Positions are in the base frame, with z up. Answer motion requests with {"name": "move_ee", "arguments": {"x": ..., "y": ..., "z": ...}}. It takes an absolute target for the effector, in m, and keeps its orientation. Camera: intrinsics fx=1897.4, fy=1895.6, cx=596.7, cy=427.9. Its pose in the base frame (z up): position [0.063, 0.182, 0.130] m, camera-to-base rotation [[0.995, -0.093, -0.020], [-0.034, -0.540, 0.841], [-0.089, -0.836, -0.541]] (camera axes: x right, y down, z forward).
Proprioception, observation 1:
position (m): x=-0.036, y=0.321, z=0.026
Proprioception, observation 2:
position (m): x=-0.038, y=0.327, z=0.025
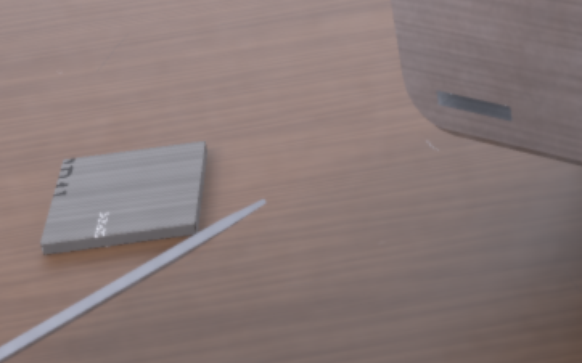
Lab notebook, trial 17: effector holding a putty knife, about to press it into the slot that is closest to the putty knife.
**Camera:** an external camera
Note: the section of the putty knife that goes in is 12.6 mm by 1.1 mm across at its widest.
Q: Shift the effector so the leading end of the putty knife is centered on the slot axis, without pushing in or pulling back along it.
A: {"name": "move_ee", "arguments": {"x": -0.041, "y": 0.330, "z": 0.019}}
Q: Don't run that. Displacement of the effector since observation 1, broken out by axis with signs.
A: x=-0.002, y=0.006, z=-0.001
